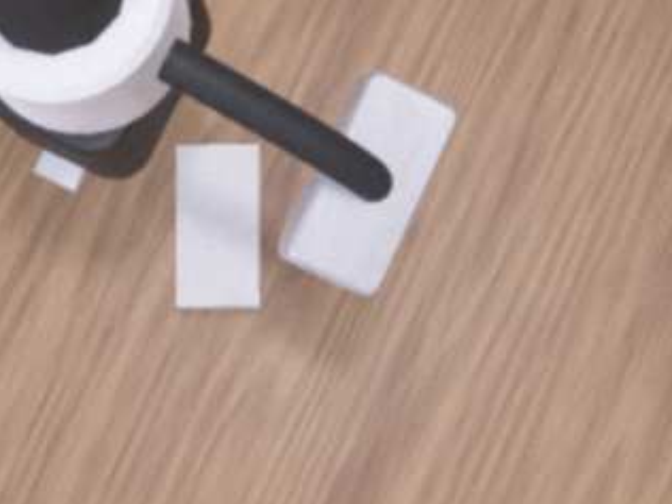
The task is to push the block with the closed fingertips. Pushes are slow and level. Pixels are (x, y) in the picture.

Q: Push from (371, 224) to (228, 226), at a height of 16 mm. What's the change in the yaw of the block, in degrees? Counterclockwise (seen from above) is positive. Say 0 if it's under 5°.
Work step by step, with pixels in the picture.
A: In the picture, it goes mostly left.
The center of mass is at (219, 228).
The push's line passes through the center of mass.
Pushing left, through the center of mass, slides it with almost no turn.
Answer: 0
